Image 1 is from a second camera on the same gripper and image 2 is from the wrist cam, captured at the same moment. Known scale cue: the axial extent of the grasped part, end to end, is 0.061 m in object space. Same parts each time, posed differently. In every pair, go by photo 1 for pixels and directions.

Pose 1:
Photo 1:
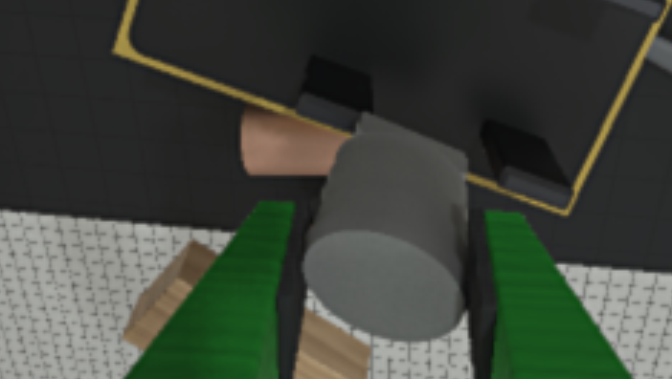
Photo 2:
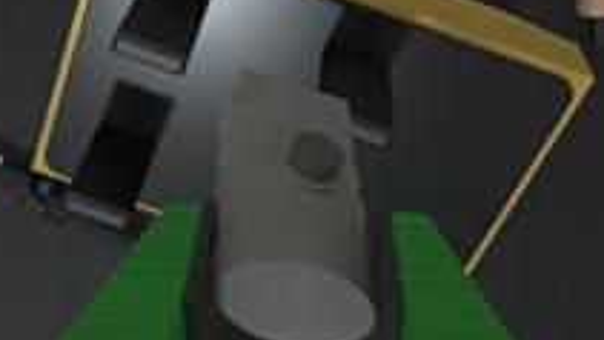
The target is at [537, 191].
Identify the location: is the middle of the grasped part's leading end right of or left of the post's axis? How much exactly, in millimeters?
Left, 26.8 mm
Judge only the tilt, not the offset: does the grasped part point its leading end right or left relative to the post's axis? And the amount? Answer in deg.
Right, 5°
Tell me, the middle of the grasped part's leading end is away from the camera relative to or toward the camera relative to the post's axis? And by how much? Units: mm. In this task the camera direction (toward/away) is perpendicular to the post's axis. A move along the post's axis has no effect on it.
Toward, 18.4 mm
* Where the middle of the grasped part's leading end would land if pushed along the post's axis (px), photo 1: [403, 151]

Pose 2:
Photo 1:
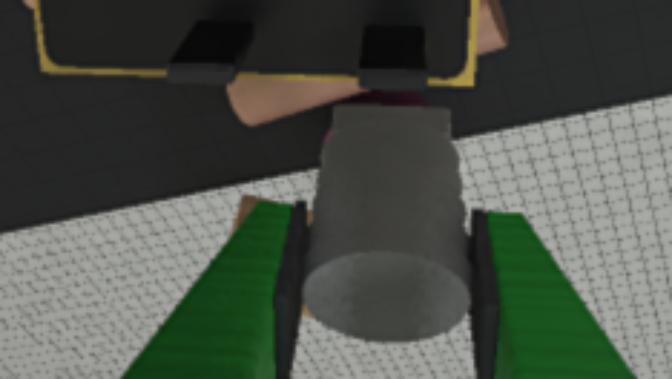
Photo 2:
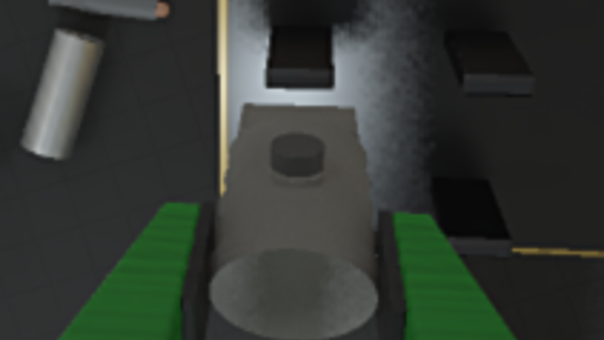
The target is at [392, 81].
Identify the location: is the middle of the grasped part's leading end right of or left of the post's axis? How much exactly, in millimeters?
0.0 mm
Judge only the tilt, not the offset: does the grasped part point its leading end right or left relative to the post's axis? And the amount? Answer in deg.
0°
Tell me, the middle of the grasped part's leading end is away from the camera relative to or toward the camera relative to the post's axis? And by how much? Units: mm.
0.0 mm
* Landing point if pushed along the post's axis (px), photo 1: [392, 81]

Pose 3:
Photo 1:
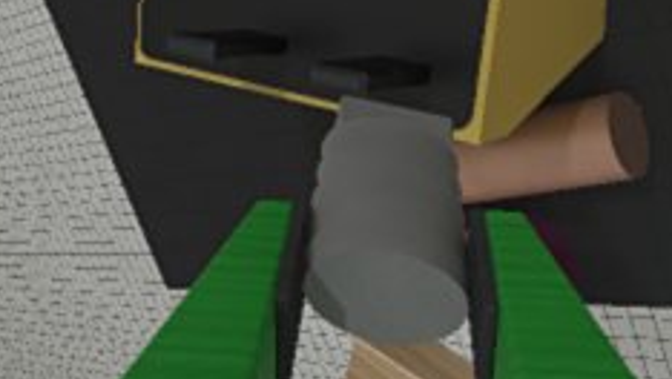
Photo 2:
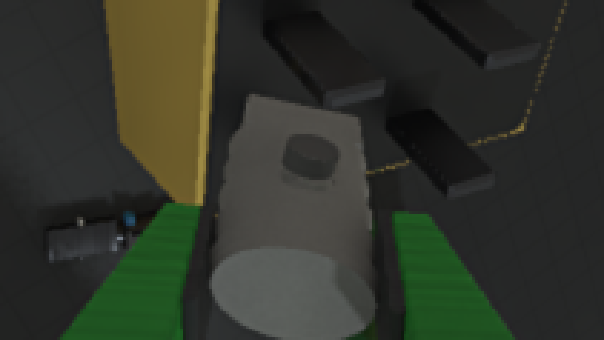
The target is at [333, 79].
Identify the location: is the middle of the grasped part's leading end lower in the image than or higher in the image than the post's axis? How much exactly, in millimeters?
Lower, 14.8 mm
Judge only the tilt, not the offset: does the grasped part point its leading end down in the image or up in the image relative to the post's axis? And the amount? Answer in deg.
Up, 23°
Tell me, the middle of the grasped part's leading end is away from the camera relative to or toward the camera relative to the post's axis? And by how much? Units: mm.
Toward, 21.2 mm
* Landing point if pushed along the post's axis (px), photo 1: [418, 125]

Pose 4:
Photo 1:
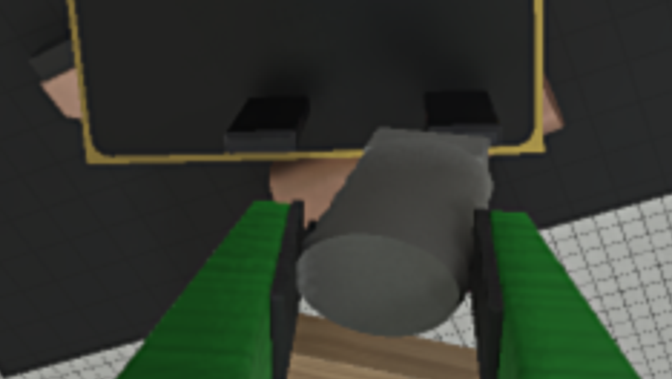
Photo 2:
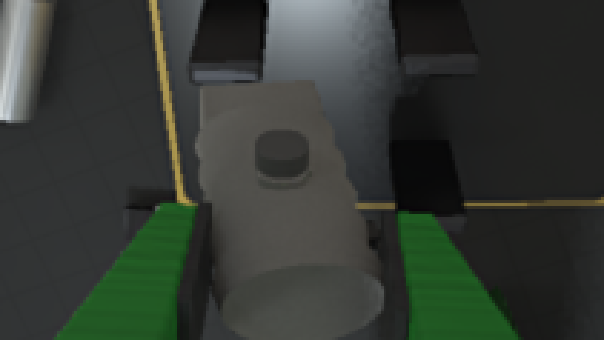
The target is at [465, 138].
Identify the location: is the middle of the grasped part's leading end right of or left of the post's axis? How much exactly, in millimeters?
Left, 8.5 mm
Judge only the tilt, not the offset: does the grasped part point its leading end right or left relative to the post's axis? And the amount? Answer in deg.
Right, 10°
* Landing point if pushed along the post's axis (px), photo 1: [429, 140]
